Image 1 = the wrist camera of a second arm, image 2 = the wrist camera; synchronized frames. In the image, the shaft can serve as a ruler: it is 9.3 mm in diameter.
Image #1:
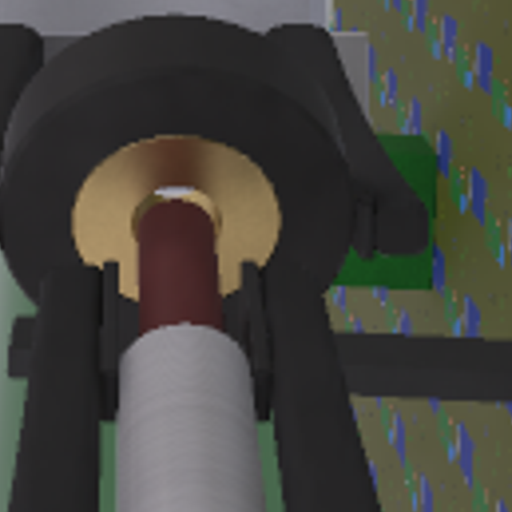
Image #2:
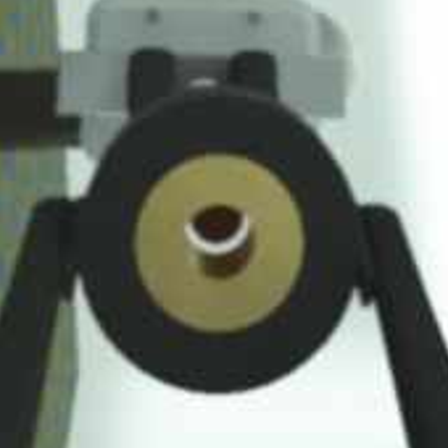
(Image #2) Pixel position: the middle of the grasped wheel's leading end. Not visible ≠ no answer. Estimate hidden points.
[216, 217]
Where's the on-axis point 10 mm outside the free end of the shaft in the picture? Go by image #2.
[219, 235]
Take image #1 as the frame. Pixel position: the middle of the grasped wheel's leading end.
[176, 224]
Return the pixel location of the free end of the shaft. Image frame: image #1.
[175, 230]
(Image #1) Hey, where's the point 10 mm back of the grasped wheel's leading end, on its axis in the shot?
[172, 168]
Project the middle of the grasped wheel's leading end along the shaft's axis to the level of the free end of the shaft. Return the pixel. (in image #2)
[216, 215]
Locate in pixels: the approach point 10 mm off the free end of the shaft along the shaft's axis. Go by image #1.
[172, 174]
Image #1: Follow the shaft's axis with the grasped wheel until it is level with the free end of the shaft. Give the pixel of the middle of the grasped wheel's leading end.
[176, 231]
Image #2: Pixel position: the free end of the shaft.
[216, 215]
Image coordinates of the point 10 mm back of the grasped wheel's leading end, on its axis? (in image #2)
[219, 238]
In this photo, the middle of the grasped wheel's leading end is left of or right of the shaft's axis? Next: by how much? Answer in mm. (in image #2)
left, 0.1 mm
